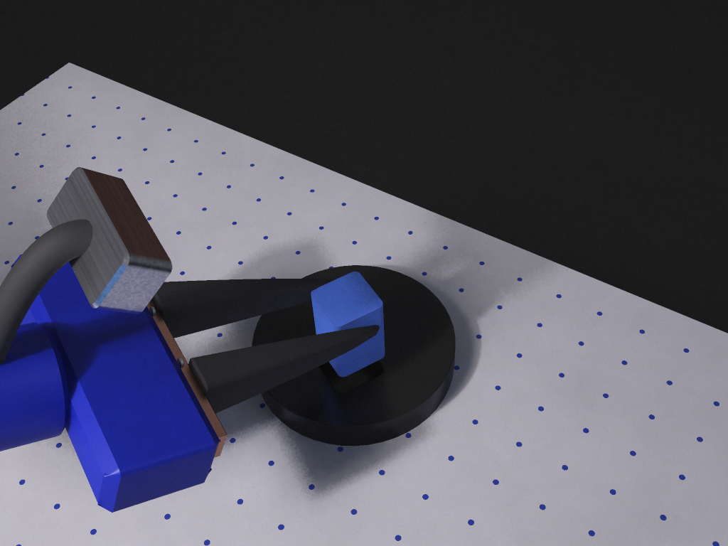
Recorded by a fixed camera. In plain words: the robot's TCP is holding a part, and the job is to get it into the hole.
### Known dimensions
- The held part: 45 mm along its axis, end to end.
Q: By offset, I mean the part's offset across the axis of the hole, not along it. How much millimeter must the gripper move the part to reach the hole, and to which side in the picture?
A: 2 mm to the left
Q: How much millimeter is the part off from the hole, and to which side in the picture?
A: 2 mm to the right
